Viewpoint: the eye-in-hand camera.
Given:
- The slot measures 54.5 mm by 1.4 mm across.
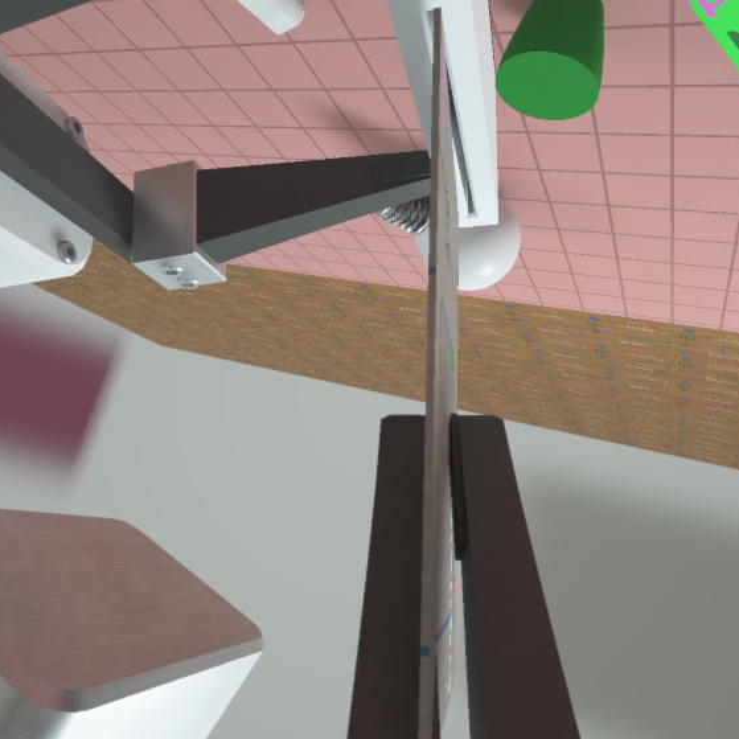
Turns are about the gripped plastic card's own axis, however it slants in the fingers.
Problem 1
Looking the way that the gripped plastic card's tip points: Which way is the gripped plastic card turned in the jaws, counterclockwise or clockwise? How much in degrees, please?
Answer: 8 degrees counterclockwise

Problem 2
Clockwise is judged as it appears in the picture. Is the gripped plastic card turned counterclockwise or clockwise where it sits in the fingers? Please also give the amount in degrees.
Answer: 8 degrees counterclockwise

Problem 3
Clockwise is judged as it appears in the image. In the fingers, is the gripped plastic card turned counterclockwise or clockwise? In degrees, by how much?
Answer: 8 degrees counterclockwise

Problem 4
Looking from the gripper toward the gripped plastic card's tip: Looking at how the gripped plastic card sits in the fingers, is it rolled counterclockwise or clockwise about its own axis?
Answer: counterclockwise
